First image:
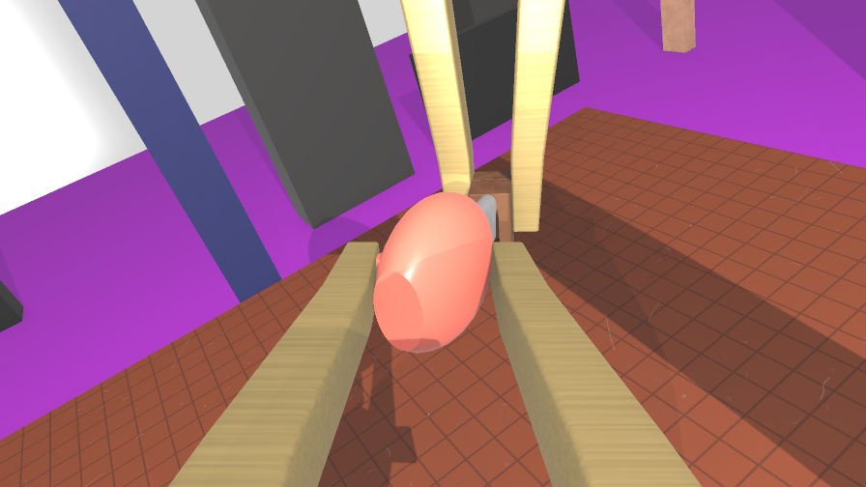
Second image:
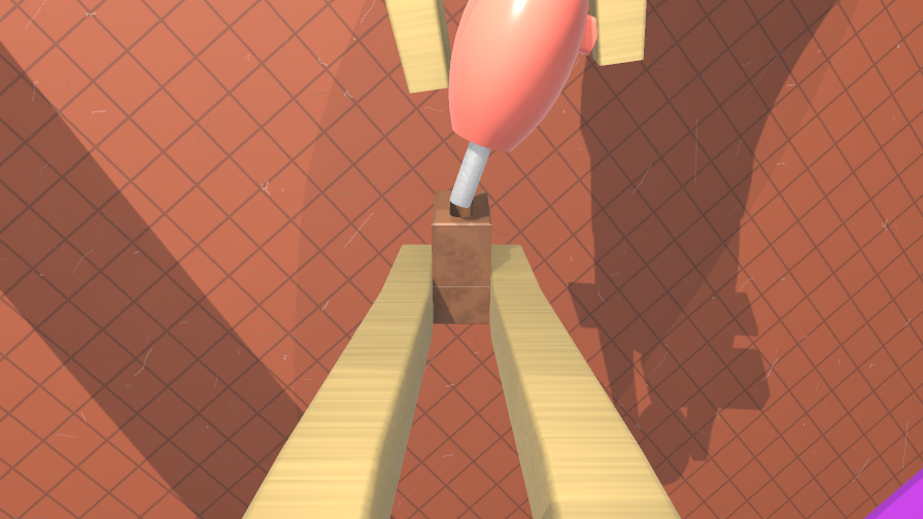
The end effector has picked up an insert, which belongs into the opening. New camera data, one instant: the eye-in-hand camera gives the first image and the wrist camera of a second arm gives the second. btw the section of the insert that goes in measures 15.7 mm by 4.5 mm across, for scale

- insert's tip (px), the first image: (489, 218)
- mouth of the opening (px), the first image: (490, 231)
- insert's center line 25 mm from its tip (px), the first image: (451, 256)
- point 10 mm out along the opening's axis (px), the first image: (488, 244)
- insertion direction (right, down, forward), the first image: [0.15, -0.40, 0.90]
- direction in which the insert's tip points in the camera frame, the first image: [0.47, -0.44, 0.77]
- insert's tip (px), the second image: (460, 197)
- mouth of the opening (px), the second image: (461, 205)
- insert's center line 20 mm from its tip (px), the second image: (493, 107)
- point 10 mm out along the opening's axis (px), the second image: (461, 161)
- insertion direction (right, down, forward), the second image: [0.00, 0.92, 0.40]
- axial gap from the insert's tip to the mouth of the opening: 3.6 mm
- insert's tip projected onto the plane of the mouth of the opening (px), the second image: (460, 213)
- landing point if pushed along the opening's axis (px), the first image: (490, 213)
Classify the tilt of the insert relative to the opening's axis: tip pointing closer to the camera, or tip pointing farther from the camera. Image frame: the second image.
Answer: closer
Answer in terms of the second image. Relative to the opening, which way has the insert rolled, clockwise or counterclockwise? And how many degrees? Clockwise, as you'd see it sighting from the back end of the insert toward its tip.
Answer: 4° clockwise
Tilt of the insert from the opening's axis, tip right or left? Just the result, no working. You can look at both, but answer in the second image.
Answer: left
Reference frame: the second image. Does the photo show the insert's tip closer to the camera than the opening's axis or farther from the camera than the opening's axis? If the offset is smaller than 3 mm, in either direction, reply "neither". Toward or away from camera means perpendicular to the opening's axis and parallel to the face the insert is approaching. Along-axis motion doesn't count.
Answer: closer
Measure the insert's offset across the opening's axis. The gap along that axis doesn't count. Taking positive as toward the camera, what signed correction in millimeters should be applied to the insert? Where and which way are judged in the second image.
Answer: -5.7 mm
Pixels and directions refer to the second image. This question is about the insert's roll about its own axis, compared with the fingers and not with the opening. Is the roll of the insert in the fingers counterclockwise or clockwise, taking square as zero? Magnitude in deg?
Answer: 3° counterclockwise
